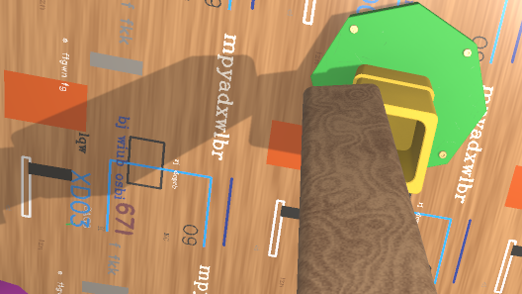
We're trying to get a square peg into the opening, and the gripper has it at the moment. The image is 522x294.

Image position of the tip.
[343, 119]
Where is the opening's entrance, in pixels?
[386, 148]
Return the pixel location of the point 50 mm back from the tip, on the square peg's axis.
[350, 182]
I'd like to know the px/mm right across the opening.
2.0
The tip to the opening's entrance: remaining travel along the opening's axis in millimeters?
22.3 mm
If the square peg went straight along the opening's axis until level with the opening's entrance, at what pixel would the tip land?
[347, 106]
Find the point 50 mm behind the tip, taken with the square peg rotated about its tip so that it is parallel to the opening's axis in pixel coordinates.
[330, 159]
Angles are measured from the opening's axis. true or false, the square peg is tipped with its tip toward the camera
true
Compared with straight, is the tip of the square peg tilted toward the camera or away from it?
The tip is tilted 9° toward the camera.
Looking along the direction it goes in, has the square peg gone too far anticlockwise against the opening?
Yes
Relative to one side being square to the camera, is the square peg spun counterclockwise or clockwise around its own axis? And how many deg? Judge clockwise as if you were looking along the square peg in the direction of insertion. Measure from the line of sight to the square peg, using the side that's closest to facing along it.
Clockwise, 4°
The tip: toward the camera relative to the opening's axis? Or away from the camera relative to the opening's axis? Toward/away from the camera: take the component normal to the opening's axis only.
Toward
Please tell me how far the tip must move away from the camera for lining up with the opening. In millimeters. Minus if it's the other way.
18.3
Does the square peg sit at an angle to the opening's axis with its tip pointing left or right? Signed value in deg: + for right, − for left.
-9
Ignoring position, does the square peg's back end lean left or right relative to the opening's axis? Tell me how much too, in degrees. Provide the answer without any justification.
Right, 9°
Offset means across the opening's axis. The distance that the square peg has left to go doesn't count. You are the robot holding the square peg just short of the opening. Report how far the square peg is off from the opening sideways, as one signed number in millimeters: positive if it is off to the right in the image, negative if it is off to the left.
-22.2 mm
